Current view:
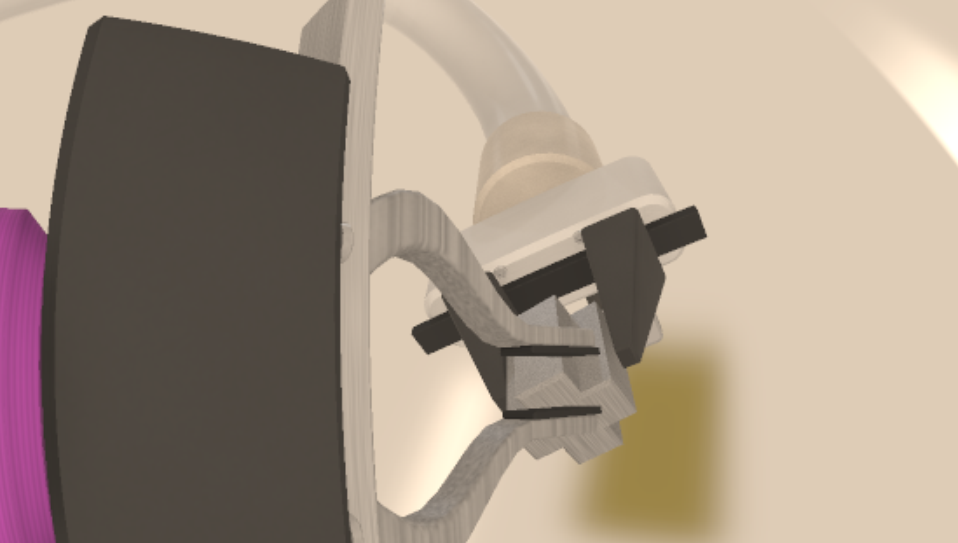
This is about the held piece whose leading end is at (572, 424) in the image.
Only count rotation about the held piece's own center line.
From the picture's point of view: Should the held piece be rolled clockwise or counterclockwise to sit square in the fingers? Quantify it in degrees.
clockwise, 7°
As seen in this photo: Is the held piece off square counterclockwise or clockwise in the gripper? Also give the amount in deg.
counterclockwise, 7°
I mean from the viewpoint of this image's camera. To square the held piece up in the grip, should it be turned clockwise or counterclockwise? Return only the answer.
clockwise
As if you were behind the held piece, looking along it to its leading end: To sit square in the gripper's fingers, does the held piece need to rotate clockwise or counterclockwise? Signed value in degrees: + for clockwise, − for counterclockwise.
-7
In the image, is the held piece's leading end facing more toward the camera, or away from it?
toward
